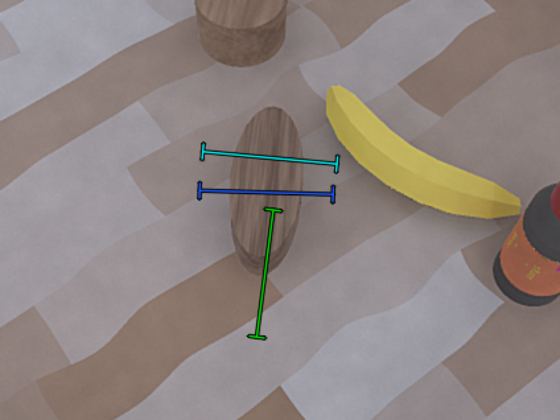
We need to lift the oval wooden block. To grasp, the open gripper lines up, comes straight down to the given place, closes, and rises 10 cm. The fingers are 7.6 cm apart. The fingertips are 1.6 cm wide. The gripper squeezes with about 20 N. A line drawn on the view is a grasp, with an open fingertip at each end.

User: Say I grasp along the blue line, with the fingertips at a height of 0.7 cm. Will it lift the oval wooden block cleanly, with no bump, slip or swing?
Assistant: Yes.
